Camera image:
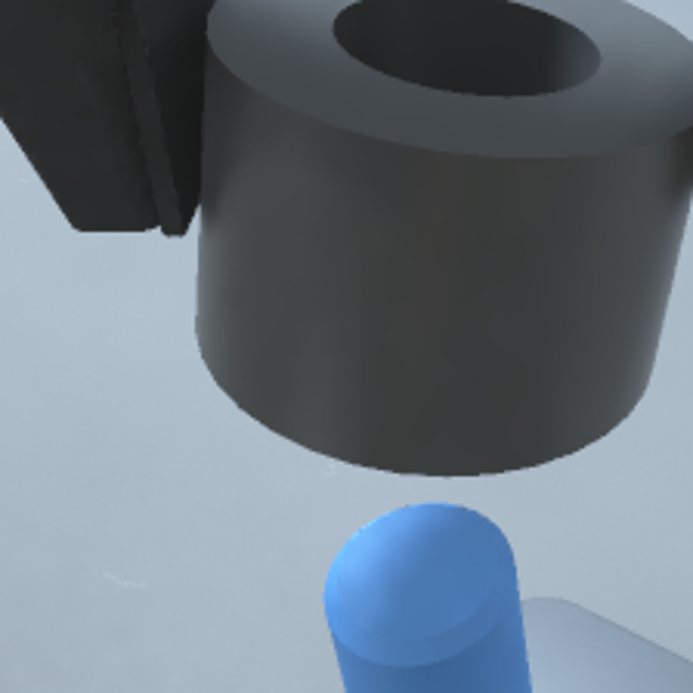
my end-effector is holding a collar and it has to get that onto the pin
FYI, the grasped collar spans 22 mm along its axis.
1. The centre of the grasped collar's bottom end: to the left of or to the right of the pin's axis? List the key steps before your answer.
Lower end at [431, 319], pin at [418, 568]
Gap along the axis ≈ 20.3 mm
Pushed straight on, it lands at [462, 518]
Its miss has a component of 52.7 px to the right
Scale that way ≈ 13.06 px/mm
Offset = 52.7 / 13.06 = 4.0 mm
Final answer: Right
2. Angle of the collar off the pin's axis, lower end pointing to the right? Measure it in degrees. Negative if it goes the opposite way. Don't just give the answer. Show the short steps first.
Lower end at [431, 319]
20 mm back along its center line: [465, 62]
If it were straight, that would be at [392, 72]
The difference has a component of 75.2 px to the right
At about 15.81 px/mm, that's 75.2 / 15.81 = 4.8 mm
Its upper end leans asin(4.8 / 20) = 14° that way, so its lower end points to the left
Final answer: -14
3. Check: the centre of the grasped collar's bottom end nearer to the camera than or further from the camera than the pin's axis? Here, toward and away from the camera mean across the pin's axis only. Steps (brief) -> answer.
Lower end at [431, 319], pin at [418, 568]
Gap along the axis ≈ 20.3 mm
Pushed straight on, it lands at [462, 518]
Its miss has a component of 38.4 px further from the camera
Scale that way ≈ 10.31 px/mm
Offset = 38.4 / 10.31 = 3.7 mm
Final answer: Further
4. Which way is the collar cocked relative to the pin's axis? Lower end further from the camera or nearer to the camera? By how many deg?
Nearer, 2°
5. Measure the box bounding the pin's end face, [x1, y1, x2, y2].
[337, 504, 498, 639]
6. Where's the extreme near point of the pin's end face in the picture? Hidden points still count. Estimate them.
[428, 637]
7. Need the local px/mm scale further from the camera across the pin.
10.7
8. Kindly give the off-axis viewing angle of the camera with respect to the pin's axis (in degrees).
40°
